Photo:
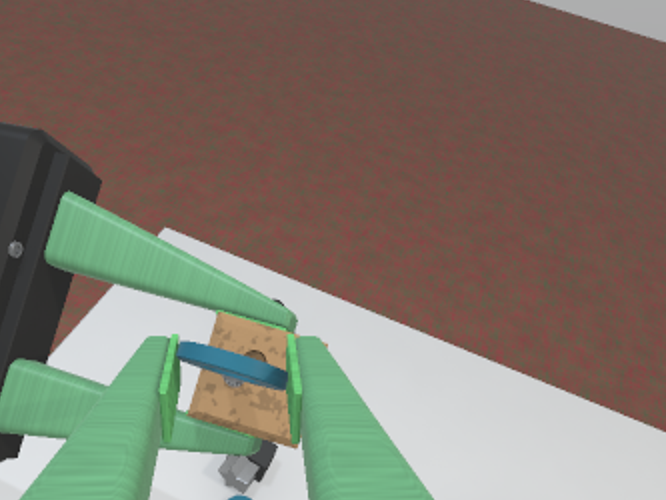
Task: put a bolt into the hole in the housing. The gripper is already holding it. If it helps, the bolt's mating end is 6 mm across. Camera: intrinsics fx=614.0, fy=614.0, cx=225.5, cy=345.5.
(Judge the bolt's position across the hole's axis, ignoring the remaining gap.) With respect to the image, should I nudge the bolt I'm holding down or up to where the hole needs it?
up

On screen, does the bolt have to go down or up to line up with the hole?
Up

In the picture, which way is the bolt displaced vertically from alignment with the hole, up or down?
Down

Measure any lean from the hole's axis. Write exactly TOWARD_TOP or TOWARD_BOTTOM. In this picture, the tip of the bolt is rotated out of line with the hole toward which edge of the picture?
TOWARD_BOTTOM

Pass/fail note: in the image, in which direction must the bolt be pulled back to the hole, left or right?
Right

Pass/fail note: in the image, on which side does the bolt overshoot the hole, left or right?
Left
